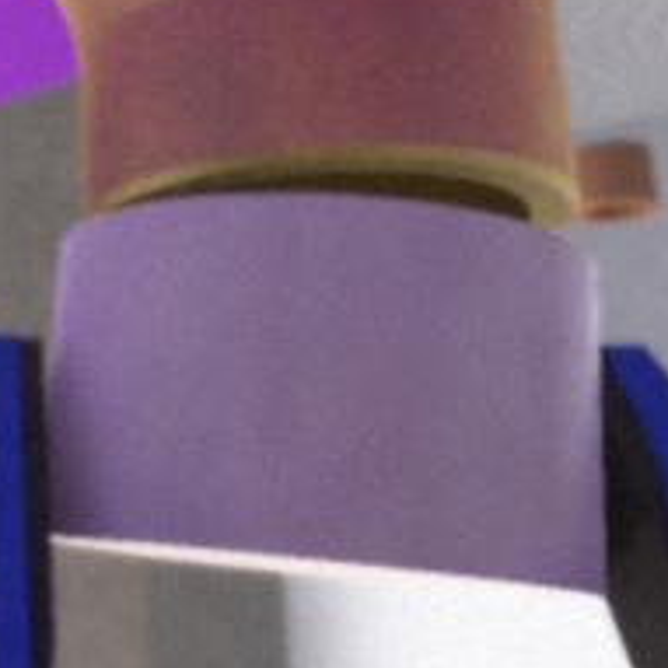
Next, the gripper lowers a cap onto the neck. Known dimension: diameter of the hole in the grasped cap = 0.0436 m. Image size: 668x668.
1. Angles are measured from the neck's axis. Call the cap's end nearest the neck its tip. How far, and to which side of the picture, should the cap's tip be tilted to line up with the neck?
6° to the left
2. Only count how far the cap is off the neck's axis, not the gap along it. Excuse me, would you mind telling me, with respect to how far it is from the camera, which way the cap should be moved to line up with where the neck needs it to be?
Nearer the camera
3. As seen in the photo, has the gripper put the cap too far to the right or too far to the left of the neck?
It has put it too far to the left.
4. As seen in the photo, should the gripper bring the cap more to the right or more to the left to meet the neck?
It should bring it more to the right.
